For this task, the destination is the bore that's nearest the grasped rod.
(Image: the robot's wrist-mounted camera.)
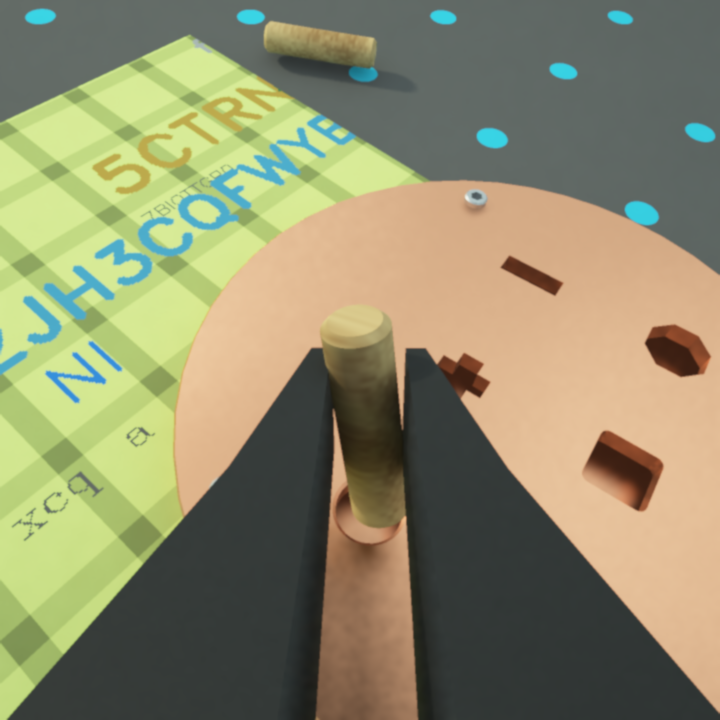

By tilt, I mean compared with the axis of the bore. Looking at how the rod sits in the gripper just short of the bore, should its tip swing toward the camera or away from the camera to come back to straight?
Its tip should swing 16° away from the camera.
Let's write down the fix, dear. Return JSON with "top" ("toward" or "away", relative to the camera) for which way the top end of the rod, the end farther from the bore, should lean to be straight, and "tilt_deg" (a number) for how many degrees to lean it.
{"top": "toward", "tilt_deg": 16}
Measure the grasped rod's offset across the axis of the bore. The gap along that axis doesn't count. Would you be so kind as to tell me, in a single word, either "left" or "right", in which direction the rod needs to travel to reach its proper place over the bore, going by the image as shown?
left
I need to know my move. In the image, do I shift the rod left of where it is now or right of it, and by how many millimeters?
Left of it, 2 mm
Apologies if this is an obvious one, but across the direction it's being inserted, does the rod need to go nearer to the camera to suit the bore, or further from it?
further
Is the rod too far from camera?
No
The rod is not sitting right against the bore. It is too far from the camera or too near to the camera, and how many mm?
Too near to the camera, by 3 mm.
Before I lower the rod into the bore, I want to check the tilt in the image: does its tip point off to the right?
Yes
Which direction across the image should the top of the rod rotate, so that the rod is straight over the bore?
Right
